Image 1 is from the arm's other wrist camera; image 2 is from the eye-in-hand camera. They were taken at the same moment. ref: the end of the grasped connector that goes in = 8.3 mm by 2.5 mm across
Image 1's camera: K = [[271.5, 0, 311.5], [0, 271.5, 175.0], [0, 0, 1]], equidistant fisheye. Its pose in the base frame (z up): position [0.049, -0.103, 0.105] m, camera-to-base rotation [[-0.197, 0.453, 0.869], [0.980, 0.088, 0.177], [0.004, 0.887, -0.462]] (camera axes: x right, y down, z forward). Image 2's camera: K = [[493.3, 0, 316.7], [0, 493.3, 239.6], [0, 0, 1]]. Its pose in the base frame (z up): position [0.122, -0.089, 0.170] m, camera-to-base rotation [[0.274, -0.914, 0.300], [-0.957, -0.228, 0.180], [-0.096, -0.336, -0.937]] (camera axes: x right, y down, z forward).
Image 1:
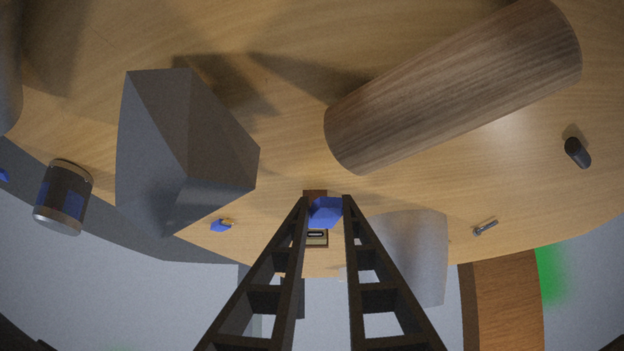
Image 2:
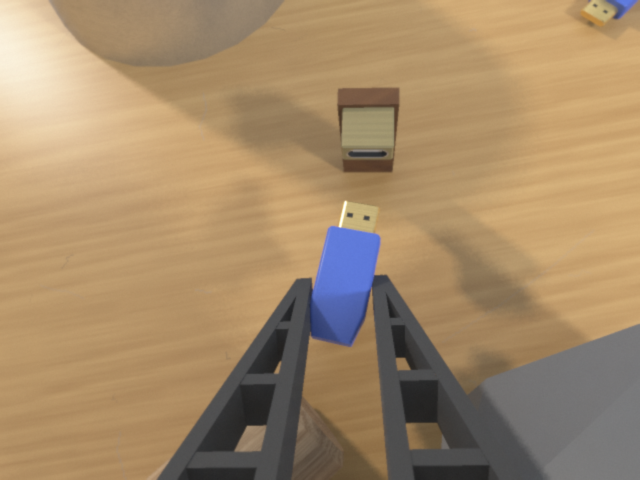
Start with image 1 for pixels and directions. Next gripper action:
Swing the grasped connector's rear end 10° left, pivoting on its tip. Move the grasped connector 1.1 mm left. Then slide it straight in.
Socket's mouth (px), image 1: (314, 234)
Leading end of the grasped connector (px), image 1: (316, 226)
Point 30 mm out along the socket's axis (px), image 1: (313, 214)
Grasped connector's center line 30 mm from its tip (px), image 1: (330, 202)
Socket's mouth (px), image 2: (367, 153)
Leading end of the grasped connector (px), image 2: (361, 205)
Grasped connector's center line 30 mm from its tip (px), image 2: (331, 339)
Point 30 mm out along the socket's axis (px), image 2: (364, 281)
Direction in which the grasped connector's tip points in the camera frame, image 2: [0.23, -0.92, 0.31]
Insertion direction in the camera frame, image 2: [0.05, -0.94, 0.33]
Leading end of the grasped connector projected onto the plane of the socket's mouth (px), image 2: (362, 153)
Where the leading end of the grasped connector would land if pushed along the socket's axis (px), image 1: (317, 234)
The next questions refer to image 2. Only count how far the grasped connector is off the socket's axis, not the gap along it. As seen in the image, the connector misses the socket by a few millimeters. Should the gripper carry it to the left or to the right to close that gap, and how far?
To the right, 1.1 mm
